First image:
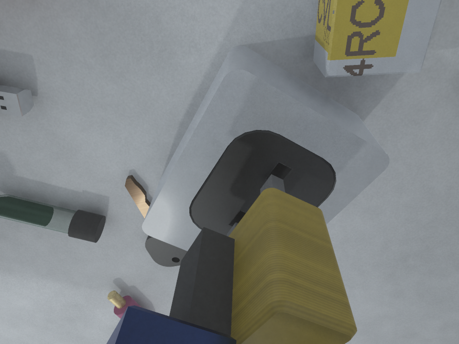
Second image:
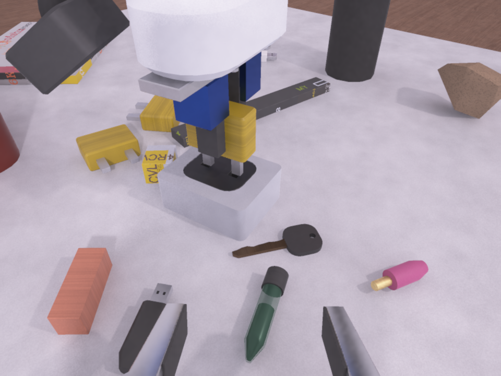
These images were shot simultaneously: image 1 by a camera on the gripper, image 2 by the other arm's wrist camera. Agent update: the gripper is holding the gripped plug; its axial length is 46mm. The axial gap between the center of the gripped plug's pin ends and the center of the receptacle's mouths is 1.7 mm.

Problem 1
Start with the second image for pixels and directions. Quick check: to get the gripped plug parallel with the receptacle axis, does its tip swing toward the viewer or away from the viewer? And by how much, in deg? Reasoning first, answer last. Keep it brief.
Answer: If it were straight, the gripped plug would be seen about 53° from end-on
It's seen about 53° from end-on
Its back end leans 53 - 53 = 0°
Answer: 0°
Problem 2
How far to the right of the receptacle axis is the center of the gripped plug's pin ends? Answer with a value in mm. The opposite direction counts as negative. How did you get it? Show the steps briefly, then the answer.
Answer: Tip at (222, 168), receptacle at (219, 169)
Gap along the axis ≈ 1.7 mm
Pushed straight in, it lands at (223, 170)
Its miss has a component of 3.0 px to the right
Scale that way ≈ 1.52 px/mm
Offset = 3.0 / 1.52 = 2.0 mm
Answer: 2.0
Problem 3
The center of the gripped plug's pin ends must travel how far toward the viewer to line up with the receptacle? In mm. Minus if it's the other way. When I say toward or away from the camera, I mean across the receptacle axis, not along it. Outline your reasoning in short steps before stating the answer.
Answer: The second image: tip at (222, 168), receptacle at (219, 169)
The first image: tip at (252, 207), receptacle at (258, 199)
Let g be the gap along the axis, d the offset away from the second image's camera, and s the offset to the right in the second image
s ≈ 2.0 mm
In the second image it looks 0.2 mm out along the axis: 0.8 g + 0.6 d = 0.2
In the first image it looks -2.0 mm across the axis (right is positive): 1.0 d + 0.02 s = -2.0
Solving: g = 1.8 mm, d = -2.0 mm
Answer: -2.0
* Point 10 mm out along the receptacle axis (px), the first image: (259, 221)
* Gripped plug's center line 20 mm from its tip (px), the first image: (253, 259)
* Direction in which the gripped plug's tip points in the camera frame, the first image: [0.07, -0.56, 0.82]
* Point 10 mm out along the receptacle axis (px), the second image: (219, 156)
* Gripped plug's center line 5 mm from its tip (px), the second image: (222, 162)
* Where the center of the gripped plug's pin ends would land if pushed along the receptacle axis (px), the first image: (252, 204)
